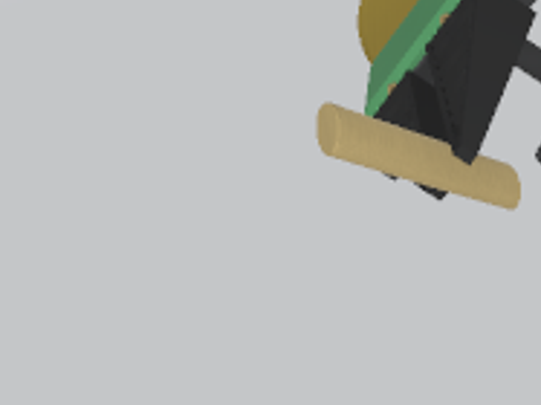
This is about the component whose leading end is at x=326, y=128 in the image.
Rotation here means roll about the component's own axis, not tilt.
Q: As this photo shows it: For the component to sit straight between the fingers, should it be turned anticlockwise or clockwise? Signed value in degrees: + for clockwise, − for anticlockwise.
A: -18.6
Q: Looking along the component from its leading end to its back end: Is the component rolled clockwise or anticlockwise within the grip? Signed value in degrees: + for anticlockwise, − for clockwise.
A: -18.6
